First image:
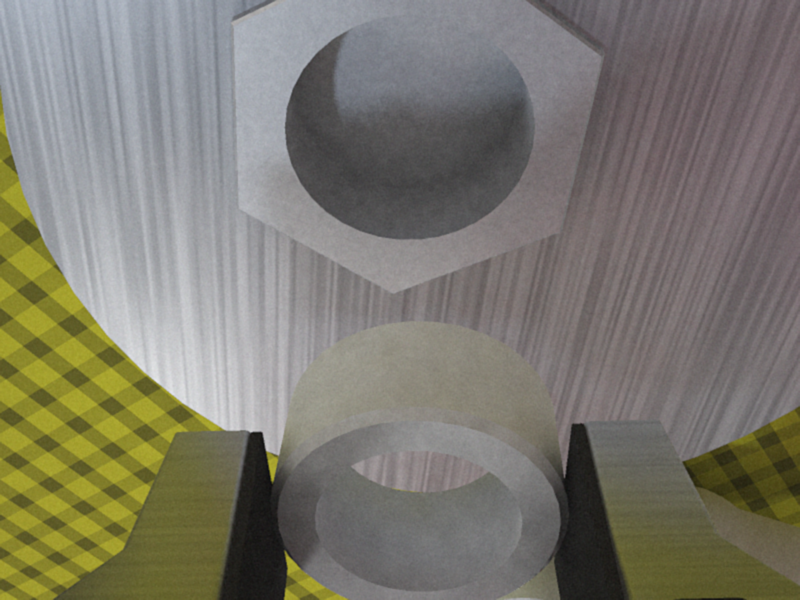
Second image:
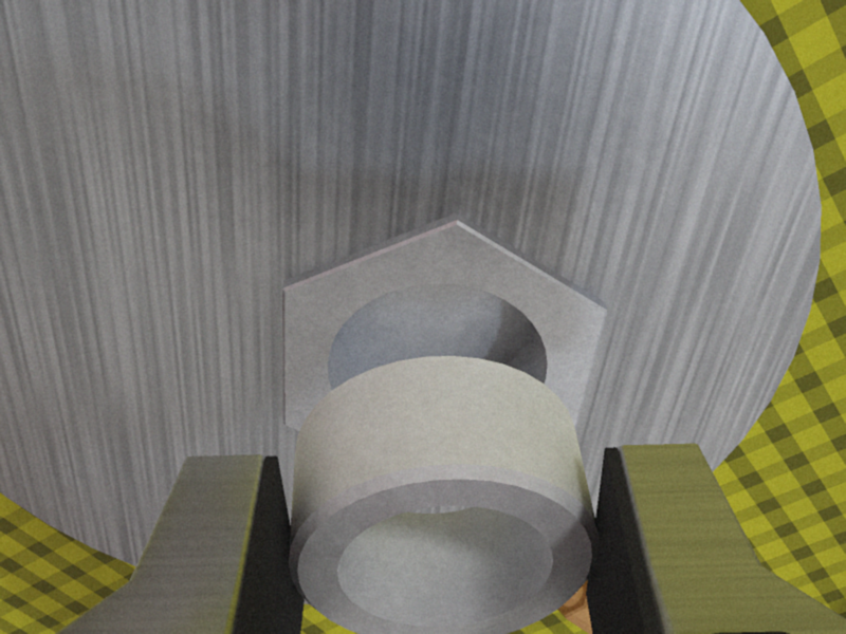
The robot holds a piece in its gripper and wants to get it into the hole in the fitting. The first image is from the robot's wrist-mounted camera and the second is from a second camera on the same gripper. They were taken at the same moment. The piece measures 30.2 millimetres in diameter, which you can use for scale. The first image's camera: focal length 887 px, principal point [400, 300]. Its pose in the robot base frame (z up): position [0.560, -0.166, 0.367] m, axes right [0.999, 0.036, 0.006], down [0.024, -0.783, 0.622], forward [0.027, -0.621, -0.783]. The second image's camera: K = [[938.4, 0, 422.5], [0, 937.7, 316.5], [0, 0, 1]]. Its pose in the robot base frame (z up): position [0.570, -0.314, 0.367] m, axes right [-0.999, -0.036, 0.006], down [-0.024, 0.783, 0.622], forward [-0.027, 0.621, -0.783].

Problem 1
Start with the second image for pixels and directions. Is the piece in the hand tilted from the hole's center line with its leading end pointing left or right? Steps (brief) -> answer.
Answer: Leading end at [436, 455]
10 mm back along its center line: [442, 533]
If it were straight, that would be at [438, 529]
The difference has a component of 4.5 px right
At about 10.04 px/mm, that's 4.5 / 10.04 = 0.4 mm
Its back end leans asin(0.4 / 10) = 2° that way, so its leading end points left
=> Left

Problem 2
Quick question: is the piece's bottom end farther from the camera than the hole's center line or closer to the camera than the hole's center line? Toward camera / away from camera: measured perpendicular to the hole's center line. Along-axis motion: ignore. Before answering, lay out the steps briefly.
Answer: The second image: leading end at [436, 455], hole at [437, 371]
The first image: leading end at [421, 428], hole at [409, 137]
Let g be the gap along the axis, d the offset away from the second image's camera, and s the offset to the right in the second image
s ≈ -0.4 mm
In the second image it looks 9.0 mm out along the axis: 0.67 g + 0.75 d = 9.0
In the first image it looks 32.6 mm out along the axis: 0.47 g - 0.88 d - 0.01 s = 32.6
Solving: g = 34.4 mm, d = -18.7 mm
=> Closer

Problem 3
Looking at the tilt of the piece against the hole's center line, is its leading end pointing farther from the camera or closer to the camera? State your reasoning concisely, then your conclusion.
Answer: If it were straight, the piece would be seen about 47° from end-on
It's seen about 51° from end-on
Its back end leans 51 - 47 = 4° farther from the camera, so its leading end points closer to the camera
=> Closer

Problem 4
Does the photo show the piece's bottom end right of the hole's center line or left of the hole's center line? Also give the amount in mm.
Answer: Left, 0.4 mm
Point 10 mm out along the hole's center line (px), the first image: [411, 176]
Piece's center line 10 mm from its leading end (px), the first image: [419, 494]
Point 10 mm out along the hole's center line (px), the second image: [438, 419]
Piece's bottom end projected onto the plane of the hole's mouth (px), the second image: [432, 270]
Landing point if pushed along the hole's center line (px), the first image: [415, 252]

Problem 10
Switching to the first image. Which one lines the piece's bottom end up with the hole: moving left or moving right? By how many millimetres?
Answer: Left, 0.2 mm
